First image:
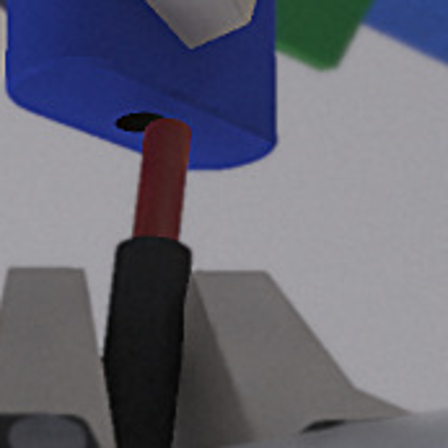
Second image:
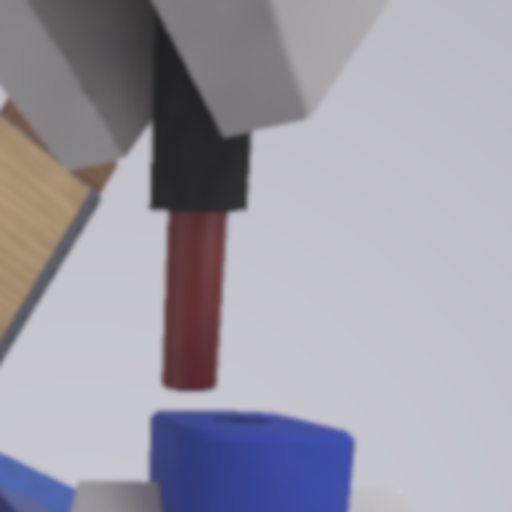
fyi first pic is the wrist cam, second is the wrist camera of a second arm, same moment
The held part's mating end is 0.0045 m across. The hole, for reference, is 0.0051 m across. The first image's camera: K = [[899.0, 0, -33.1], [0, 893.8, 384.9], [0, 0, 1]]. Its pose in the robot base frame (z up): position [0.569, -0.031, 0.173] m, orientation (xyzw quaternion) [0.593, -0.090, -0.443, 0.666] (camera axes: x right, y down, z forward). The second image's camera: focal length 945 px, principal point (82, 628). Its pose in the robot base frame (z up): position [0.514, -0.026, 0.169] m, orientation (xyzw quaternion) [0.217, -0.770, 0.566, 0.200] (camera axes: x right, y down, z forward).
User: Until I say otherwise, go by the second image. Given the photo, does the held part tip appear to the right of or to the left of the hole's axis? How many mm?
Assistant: 4 mm left
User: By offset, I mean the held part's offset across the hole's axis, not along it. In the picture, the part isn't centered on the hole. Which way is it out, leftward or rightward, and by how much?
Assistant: Leftward, 4 mm
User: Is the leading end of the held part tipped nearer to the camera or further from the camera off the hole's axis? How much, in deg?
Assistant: 11.2° further
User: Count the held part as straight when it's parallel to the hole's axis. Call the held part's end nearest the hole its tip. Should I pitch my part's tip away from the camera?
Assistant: No.
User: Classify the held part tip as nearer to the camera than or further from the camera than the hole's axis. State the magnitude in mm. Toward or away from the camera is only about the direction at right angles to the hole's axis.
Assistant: 2 mm nearer
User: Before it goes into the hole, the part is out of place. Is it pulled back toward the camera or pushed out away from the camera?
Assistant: Pulled back
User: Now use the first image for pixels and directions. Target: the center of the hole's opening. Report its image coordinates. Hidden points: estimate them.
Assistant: (140, 122)
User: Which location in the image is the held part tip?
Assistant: (168, 130)
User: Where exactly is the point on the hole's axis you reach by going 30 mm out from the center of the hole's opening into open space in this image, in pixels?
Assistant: (140, 415)
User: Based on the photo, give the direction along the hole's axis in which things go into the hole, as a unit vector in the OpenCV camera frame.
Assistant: [0.02, -0.99, 0.11]
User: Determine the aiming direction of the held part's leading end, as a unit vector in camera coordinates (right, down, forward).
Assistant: [0.16, -0.96, 0.25]
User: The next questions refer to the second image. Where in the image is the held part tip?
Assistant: (188, 386)
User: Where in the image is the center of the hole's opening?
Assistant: (241, 420)
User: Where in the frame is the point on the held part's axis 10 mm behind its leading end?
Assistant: (195, 251)
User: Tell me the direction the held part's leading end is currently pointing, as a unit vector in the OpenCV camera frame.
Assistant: [0.00, 0.89, 0.45]
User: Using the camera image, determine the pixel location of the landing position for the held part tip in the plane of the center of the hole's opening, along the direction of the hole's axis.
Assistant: (187, 420)
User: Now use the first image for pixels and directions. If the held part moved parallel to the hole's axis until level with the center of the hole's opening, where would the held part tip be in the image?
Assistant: (167, 104)
